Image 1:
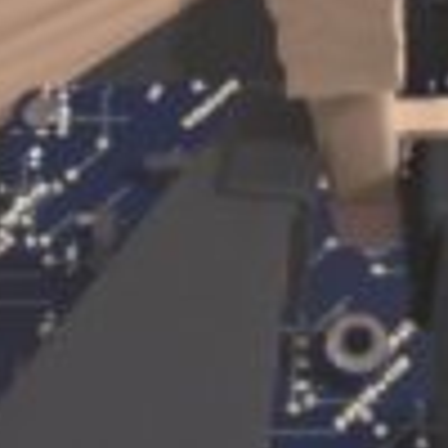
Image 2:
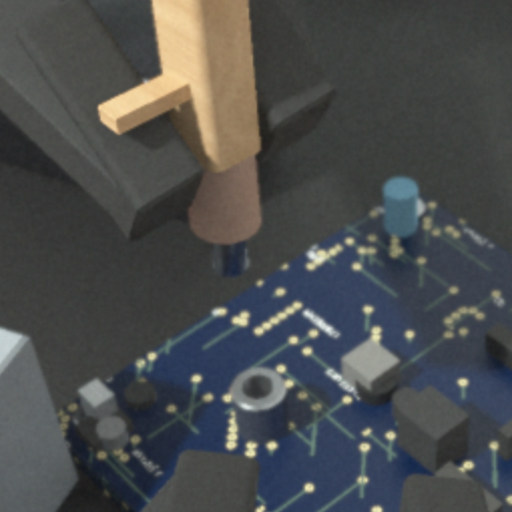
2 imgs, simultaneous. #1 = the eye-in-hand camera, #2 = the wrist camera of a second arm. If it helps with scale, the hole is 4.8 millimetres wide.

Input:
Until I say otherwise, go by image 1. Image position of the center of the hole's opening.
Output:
(357, 340)

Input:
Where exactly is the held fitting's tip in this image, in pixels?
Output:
(375, 239)

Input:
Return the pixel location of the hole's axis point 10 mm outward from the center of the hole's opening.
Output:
(355, 311)

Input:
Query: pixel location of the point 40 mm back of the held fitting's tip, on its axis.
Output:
(348, 62)

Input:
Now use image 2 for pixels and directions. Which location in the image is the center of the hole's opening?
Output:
(257, 386)

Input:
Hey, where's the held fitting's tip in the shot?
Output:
(230, 266)

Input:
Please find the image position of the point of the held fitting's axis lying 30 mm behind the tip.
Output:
(206, 59)

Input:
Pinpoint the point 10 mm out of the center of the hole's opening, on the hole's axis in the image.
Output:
(251, 340)

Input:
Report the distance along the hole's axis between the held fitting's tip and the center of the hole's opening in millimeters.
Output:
27 mm

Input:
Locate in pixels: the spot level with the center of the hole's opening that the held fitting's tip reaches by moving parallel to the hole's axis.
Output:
(252, 403)

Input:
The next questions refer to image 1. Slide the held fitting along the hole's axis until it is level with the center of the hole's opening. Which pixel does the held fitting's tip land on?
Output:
(377, 327)

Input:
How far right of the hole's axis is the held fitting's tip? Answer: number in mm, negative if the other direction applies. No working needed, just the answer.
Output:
3

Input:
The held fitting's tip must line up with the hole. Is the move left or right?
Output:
left

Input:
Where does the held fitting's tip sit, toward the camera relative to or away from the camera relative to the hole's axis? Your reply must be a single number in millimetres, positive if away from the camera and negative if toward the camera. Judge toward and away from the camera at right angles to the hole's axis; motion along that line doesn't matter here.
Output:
2

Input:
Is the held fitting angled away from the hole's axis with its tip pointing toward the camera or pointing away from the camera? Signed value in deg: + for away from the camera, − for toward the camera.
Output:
1

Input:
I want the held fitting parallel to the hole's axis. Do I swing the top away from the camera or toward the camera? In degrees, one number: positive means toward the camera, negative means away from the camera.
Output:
-1

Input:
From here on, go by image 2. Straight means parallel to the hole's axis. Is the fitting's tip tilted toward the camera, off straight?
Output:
Yes.

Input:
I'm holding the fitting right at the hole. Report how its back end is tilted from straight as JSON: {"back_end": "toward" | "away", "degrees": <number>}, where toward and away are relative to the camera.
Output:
{"back_end": "away", "degrees": 3}

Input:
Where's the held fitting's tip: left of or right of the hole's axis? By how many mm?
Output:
left, 1 mm

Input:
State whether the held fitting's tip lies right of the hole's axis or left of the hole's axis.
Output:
left
